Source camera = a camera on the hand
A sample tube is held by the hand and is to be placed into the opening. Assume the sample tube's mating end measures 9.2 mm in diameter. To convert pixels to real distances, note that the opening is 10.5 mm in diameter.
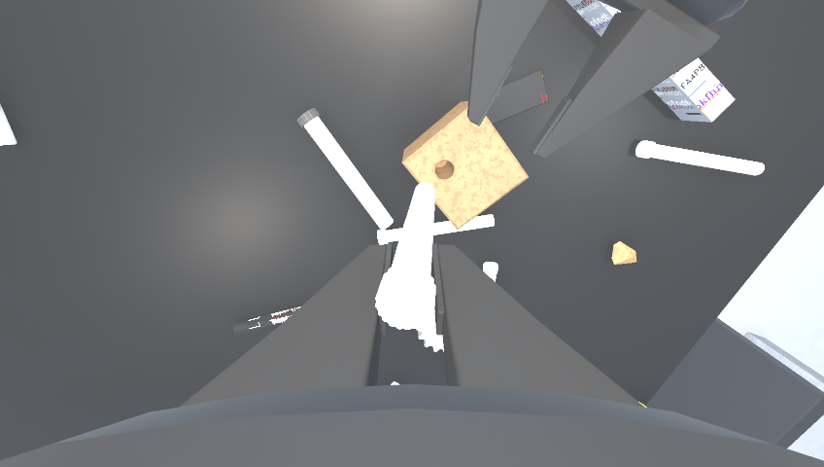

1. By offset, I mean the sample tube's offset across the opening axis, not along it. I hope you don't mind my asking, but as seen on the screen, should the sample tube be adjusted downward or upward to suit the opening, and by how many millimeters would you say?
Upward, 1.3 mm
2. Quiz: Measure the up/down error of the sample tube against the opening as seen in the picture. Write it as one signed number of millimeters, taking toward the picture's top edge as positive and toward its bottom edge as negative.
-1.3 mm
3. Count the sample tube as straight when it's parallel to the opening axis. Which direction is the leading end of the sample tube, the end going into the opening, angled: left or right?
right
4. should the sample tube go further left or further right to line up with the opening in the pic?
further right
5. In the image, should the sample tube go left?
No
